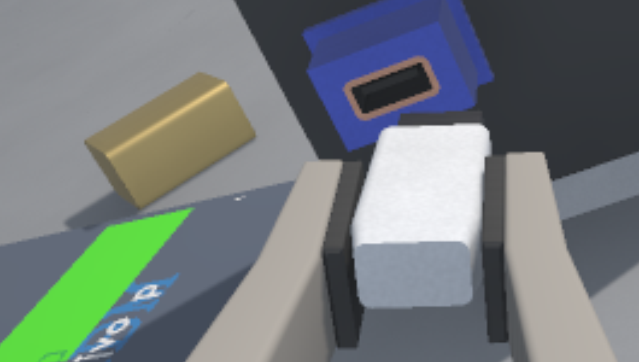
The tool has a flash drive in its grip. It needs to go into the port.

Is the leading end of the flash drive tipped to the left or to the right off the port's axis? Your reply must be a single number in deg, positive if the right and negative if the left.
1

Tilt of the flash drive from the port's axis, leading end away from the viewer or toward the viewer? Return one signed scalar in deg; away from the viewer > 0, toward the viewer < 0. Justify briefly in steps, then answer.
Leading end at [442, 125]
30 mm back along its center line: [425, 211]
If it were straight, that would be at [428, 227]
The difference has a component of 14.9 px toward the viewer
At about 6.94 px/mm, that's 14.9 / 6.94 = 2.1 mm
Its back end leans asin(2.1 / 30) = 4° that way, so its leading end points away from the viewer
Answer: 4

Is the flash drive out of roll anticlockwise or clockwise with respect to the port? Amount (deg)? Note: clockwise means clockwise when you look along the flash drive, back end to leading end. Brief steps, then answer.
Across its leading end, its midline runs from [401, 127] to [483, 124]
Matched to the port, that would run from [405, 139] to [480, 111]
So it's rolled about 19° clockwise
Answer: Clockwise, 19 deg

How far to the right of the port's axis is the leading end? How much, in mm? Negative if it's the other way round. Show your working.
Leading end at [442, 125], port at [391, 88]
Gap along the axis ≈ 16.5 mm
Pushed straight in, it lands at [448, 81]
Its miss has a component of 54.4 px to the right
Scale that way ≈ 6.38 px/mm
Offset = 54.4 / 6.38 = 8.5 mm
Answer: 8.5

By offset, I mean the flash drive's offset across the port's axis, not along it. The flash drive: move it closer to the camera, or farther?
Farther

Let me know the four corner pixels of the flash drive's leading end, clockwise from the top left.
[400, 112], [482, 109], [484, 138], [403, 141]

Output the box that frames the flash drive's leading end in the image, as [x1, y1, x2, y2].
[400, 109, 484, 141]

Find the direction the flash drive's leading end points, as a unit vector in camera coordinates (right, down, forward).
[0.01, -0.49, 0.87]

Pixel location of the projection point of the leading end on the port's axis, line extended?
[381, 133]
